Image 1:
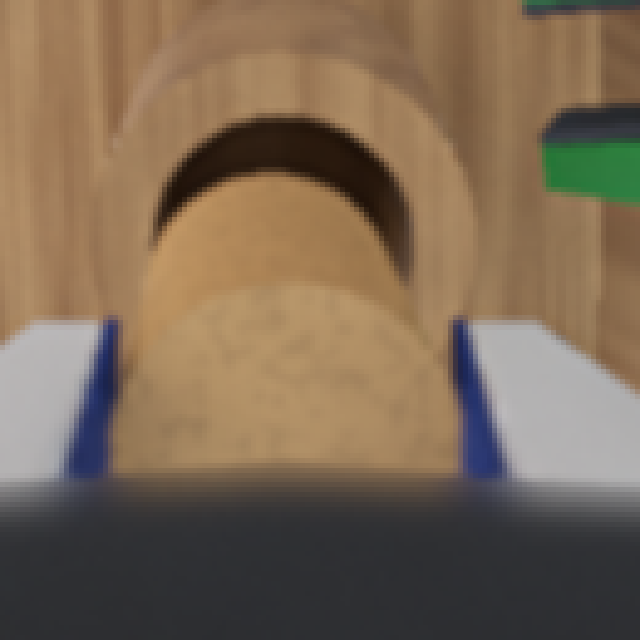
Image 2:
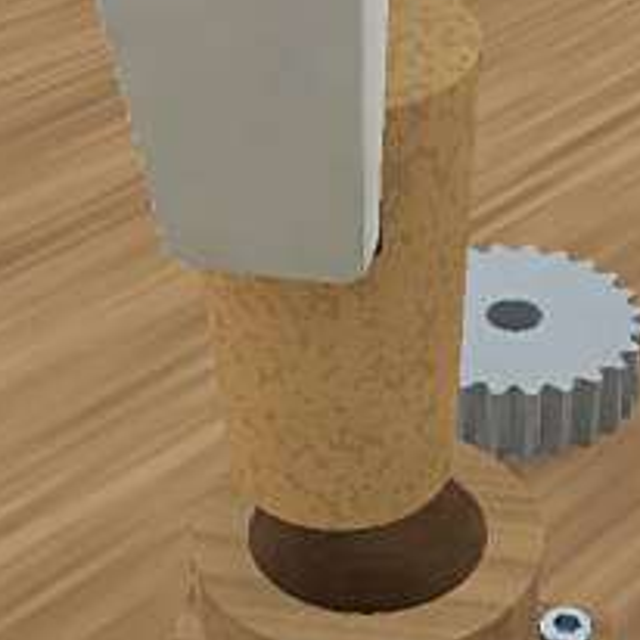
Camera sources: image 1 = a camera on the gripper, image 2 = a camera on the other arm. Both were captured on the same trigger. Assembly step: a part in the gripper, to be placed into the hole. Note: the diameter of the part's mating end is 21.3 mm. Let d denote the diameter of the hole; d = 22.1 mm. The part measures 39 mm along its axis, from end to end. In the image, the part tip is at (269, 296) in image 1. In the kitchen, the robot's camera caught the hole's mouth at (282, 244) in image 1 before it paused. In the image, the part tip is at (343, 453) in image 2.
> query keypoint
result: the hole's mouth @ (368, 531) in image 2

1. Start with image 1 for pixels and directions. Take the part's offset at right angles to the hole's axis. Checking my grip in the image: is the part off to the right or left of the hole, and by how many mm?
Left, 1 mm
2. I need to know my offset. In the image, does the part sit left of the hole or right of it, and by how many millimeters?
Left of it, 1 mm
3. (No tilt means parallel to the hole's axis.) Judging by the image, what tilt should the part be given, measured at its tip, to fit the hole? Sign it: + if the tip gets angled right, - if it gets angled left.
2°
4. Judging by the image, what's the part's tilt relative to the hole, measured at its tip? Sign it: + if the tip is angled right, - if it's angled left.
-2°
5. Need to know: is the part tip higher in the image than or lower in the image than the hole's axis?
Lower
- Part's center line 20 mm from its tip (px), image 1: (277, 368)
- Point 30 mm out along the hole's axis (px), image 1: (282, 345)
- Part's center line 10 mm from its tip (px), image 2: (339, 363)
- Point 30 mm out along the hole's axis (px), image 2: (361, 245)
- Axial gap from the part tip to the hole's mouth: 8 mm
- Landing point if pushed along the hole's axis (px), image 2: (345, 520)
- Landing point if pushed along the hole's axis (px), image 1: (270, 271)
